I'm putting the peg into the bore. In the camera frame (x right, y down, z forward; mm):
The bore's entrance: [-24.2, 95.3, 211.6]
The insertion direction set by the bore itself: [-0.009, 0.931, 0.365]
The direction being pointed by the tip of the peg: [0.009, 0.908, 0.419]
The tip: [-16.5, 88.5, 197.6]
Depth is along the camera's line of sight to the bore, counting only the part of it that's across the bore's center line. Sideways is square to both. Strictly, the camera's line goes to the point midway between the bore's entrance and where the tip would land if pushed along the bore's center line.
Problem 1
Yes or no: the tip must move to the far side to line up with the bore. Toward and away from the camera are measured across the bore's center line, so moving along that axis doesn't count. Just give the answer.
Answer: yes
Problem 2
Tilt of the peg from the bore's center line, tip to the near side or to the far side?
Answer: far side
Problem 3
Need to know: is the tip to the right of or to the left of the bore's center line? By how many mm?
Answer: right, 6 mm
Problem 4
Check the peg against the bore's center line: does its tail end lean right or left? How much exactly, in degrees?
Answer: left, 1 deg
